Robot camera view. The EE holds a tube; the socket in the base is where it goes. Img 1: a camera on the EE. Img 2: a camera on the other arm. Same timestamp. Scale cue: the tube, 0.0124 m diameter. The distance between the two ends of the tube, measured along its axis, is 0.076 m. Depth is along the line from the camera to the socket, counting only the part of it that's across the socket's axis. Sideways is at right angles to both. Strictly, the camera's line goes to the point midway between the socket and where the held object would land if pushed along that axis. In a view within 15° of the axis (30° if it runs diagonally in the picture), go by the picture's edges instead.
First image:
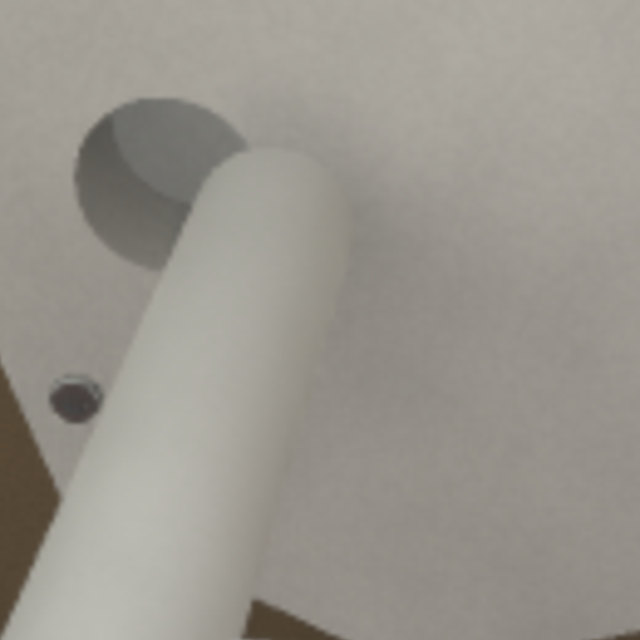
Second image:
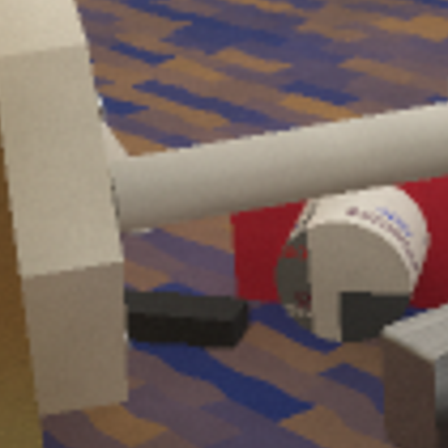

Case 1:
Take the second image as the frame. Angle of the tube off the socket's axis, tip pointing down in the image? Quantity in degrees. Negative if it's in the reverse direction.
1
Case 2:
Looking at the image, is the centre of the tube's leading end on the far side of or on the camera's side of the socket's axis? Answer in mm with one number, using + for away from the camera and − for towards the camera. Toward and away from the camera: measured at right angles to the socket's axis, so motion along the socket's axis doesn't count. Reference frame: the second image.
8.4
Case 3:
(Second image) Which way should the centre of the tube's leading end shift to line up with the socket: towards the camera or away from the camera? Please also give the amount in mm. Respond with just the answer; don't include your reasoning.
towards, 8.4 mm
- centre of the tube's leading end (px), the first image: [274, 223]
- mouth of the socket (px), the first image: [168, 187]
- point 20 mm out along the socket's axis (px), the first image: [114, 298]
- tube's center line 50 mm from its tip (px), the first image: [151, 565]
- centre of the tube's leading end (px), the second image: [111, 197]
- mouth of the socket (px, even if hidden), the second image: [100, 217]
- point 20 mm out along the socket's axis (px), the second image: [219, 197]
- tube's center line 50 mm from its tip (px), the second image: [398, 147]
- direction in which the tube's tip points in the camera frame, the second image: [-0.98, 0.17, -0.09]
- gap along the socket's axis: 3.5 mm
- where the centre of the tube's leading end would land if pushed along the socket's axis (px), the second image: [91, 201]
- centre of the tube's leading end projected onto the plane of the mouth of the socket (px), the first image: [281, 205]
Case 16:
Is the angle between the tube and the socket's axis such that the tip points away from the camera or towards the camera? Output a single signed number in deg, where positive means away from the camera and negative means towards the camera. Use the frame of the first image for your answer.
1
